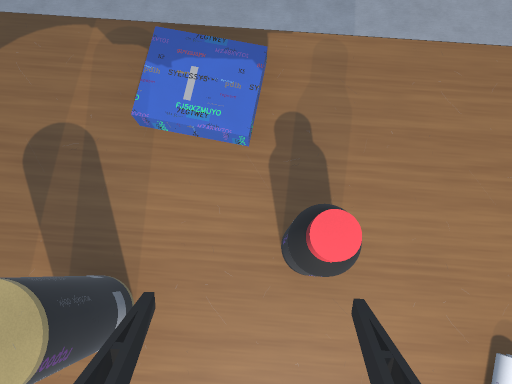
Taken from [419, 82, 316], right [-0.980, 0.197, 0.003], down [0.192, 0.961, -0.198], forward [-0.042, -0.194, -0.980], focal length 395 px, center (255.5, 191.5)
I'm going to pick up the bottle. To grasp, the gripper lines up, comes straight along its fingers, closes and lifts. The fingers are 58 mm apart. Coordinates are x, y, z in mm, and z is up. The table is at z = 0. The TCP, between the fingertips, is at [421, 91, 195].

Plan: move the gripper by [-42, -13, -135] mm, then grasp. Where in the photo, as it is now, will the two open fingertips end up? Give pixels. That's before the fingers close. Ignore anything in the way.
[269, 250] and [360, 253]

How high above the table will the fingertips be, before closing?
60 mm

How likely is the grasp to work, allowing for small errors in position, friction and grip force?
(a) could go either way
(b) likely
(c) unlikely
b

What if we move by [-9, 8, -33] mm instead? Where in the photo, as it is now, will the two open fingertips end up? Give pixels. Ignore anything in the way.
[203, 309] and [359, 314]

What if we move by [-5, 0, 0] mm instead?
[171, 296] and [368, 302]

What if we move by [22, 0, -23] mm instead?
[109, 308] and [275, 313]

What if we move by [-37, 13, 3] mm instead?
[287, 319] and [492, 326]

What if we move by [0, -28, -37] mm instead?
[167, 223] and [312, 227]

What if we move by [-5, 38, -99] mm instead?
[222, 359] and [333, 363]

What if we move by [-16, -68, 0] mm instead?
[172, 81] and [348, 86]
